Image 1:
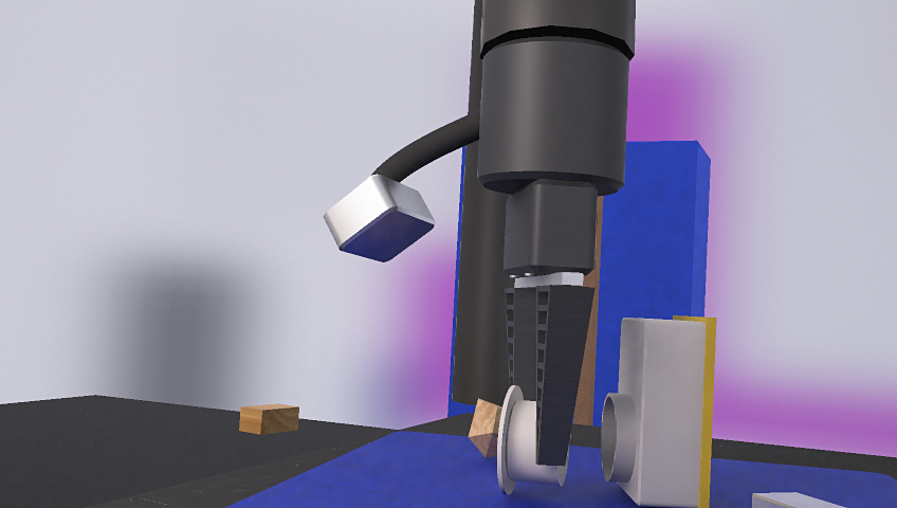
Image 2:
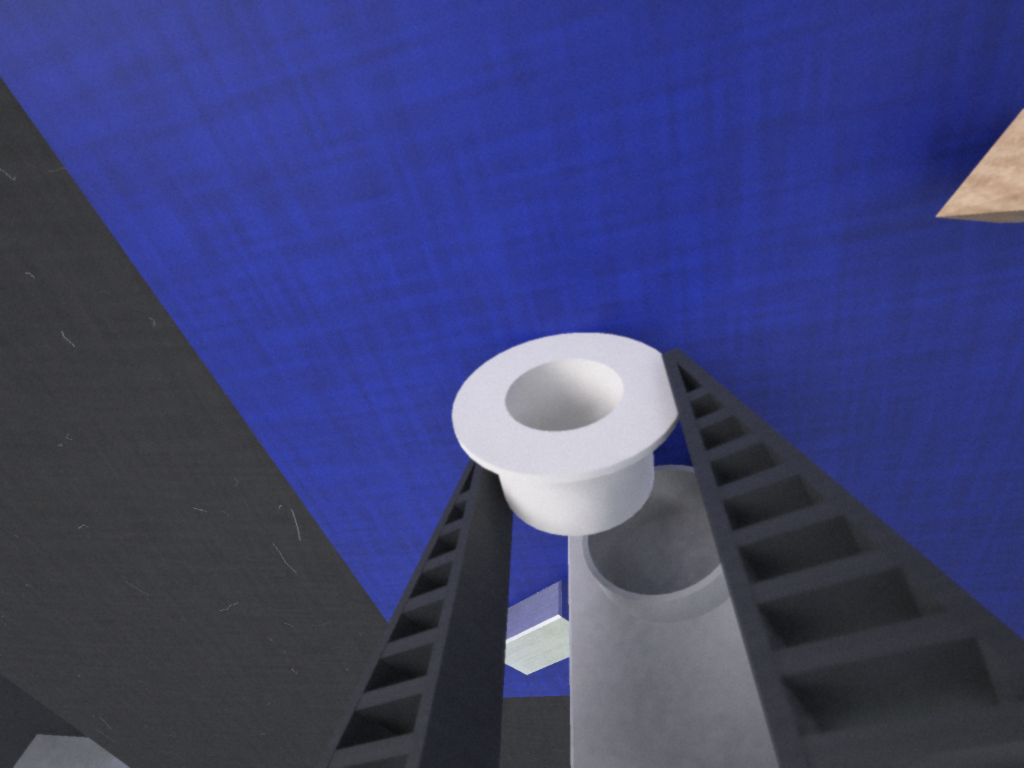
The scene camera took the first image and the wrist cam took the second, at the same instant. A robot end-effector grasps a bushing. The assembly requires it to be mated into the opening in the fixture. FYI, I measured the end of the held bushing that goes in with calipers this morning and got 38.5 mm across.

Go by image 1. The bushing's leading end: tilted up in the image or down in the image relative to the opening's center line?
Down
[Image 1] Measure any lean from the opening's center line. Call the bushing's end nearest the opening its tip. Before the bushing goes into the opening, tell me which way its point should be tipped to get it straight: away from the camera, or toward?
Away
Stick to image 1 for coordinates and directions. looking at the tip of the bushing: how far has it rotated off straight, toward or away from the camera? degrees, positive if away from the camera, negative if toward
-16°
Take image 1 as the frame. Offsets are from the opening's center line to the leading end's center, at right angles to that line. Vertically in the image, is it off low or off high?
Low
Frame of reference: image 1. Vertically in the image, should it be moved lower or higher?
Higher
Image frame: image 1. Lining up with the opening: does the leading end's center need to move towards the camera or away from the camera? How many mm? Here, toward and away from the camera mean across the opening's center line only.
Away, 13 mm
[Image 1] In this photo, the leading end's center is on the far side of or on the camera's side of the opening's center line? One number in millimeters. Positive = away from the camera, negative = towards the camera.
-13
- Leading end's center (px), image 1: (564, 444)
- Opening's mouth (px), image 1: (608, 436)
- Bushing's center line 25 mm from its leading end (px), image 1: (512, 439)
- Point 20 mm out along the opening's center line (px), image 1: (567, 434)
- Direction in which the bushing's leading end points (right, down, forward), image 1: [0.96, 0.04, -0.28]
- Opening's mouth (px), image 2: (656, 526)
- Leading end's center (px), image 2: (576, 474)
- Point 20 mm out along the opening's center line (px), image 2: (631, 476)
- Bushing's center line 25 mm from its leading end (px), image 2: (563, 397)
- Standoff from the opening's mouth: 23 mm
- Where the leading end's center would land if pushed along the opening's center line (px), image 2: (608, 528)
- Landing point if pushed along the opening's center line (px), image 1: (612, 447)
